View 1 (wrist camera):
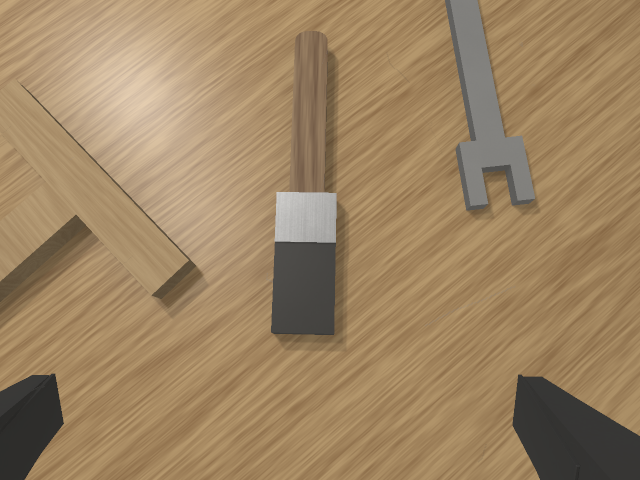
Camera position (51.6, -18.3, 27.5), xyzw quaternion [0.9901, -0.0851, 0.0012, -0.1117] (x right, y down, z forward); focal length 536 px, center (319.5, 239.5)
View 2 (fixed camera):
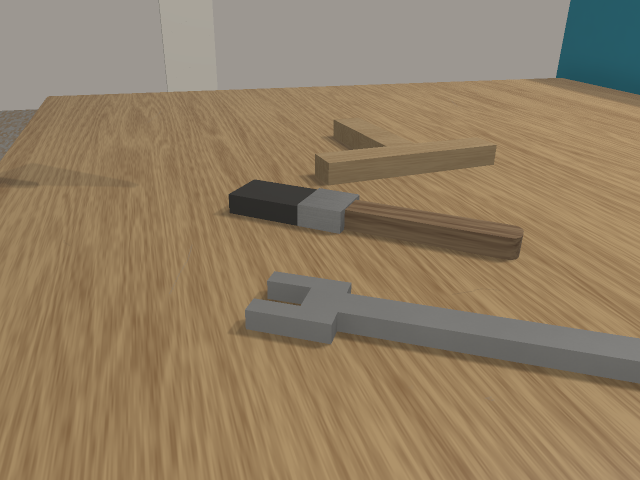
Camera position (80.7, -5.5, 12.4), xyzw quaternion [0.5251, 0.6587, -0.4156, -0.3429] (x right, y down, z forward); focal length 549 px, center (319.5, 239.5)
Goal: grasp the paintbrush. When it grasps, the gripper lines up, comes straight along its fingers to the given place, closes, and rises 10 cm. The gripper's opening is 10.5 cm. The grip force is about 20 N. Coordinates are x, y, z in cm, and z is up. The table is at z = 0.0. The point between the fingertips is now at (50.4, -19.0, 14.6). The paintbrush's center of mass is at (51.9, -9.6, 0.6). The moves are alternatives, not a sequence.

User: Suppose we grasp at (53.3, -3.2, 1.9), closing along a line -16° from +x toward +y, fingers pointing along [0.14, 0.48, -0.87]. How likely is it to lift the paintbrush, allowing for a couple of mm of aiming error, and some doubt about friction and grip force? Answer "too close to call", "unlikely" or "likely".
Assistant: unlikely

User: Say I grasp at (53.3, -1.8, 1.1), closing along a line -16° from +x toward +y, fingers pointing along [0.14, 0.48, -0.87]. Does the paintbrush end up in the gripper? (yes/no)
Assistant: yes

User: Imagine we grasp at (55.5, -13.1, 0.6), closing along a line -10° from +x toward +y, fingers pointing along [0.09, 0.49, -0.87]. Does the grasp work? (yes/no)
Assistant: no
